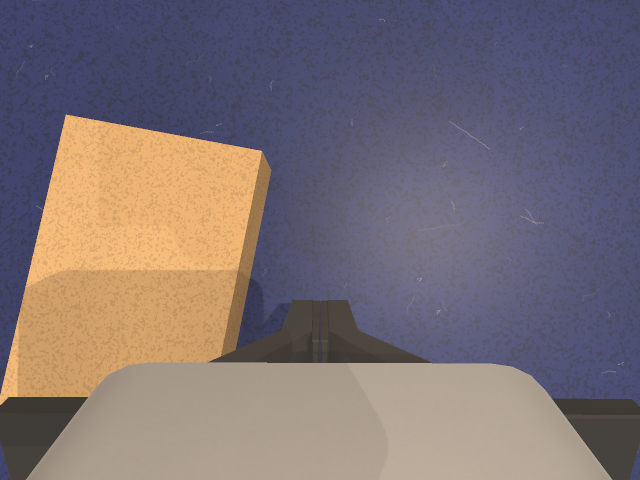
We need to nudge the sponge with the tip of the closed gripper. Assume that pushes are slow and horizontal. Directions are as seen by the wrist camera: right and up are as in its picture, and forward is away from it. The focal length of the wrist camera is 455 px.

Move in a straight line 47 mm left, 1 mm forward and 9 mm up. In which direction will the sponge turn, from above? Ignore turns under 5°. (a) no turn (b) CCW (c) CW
a
